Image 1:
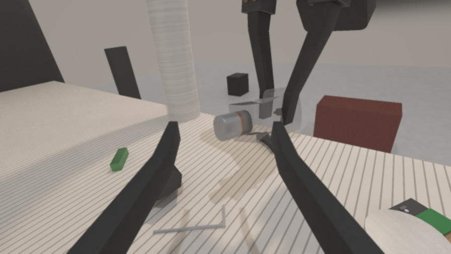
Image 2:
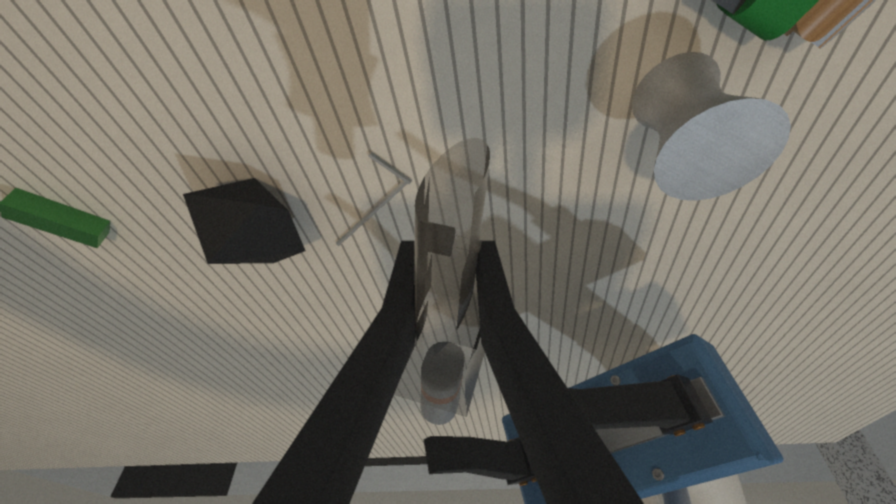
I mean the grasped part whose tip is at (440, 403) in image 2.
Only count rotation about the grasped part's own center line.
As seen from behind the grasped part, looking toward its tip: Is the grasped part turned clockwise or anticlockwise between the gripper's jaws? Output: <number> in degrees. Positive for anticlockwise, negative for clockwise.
-16.6

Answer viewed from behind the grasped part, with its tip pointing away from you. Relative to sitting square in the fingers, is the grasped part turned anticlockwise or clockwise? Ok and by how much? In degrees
Clockwise, 16.6°

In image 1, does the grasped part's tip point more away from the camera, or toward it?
Toward

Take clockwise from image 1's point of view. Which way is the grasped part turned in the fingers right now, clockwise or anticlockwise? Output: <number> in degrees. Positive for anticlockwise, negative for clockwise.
16.6

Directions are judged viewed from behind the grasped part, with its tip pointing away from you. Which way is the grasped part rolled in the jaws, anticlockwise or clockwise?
Clockwise

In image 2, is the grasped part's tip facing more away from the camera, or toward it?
Away
